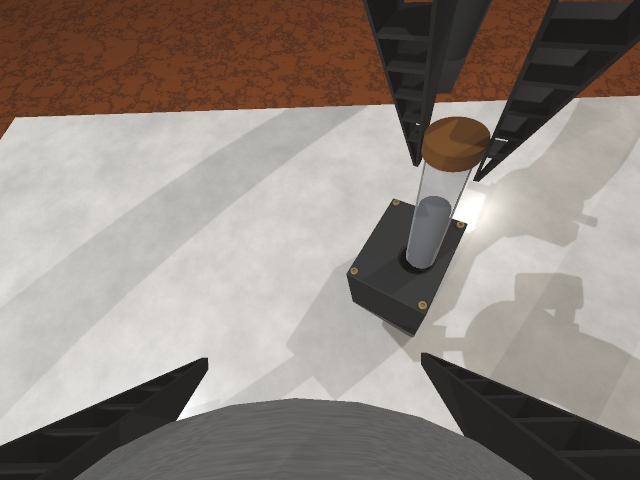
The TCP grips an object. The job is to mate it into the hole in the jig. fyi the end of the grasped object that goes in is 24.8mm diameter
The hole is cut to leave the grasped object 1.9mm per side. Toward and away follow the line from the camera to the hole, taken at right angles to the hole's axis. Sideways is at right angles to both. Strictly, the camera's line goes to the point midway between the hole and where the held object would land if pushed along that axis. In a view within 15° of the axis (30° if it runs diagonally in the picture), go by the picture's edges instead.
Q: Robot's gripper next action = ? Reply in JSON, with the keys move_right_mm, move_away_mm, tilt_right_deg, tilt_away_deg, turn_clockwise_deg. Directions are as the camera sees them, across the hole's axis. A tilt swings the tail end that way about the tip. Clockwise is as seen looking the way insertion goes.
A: {"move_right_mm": -2.6, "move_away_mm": -2.5, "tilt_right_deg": 0, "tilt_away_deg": 0, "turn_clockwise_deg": 0}
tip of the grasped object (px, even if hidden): [420, 256]
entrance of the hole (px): [416, 258]
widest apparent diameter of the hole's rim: 34 px
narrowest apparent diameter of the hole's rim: 28 px
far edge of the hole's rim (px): [420, 244]
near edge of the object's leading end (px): [417, 267]
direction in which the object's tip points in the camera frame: [0.18, 0.51, 0.84]
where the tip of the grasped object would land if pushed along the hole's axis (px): [420, 256]
